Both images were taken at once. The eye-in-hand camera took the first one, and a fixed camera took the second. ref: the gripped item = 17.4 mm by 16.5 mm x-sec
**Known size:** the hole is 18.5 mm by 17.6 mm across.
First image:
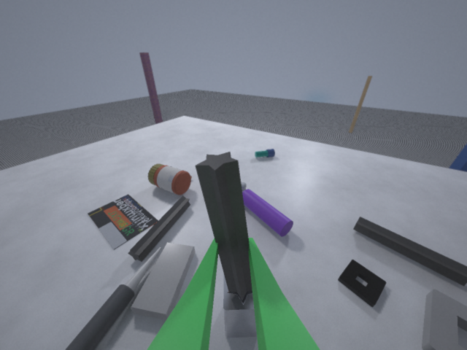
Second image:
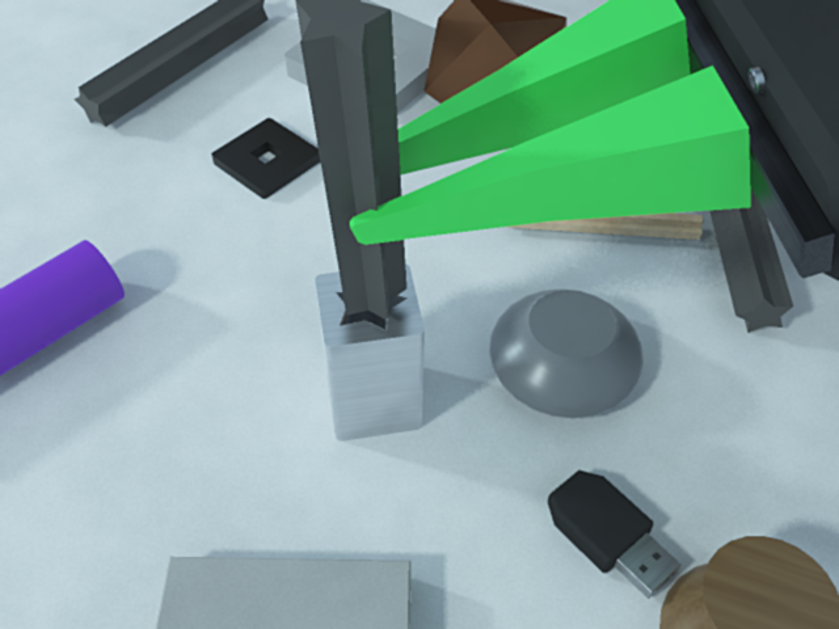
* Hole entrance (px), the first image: (242, 287)
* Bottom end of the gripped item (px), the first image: (241, 285)
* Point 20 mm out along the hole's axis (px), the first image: (243, 270)
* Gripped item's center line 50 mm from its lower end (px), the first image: (230, 230)
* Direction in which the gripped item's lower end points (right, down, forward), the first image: [0.13, 0.86, 0.49]
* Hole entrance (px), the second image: (368, 303)
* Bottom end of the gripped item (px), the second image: (372, 293)
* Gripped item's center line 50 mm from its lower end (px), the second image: (357, 168)
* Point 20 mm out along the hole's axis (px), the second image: (365, 251)
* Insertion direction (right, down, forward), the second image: [-0.01, 0.63, 0.78]
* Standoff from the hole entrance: 4.3 mm
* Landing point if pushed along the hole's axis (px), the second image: (372, 304)
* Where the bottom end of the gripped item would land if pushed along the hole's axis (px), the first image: (241, 288)
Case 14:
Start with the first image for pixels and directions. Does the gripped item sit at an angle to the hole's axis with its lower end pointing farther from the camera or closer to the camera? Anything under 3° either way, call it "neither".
neither
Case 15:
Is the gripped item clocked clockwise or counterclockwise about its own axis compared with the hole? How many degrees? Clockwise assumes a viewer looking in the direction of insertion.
Clockwise, 2°
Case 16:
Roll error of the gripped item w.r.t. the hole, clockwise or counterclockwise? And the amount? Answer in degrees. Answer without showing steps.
Clockwise, 2°
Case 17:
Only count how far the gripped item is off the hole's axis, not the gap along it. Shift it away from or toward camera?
Away
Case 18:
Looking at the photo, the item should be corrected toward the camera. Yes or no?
No
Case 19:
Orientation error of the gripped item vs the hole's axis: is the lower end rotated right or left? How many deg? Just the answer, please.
Right, 8°
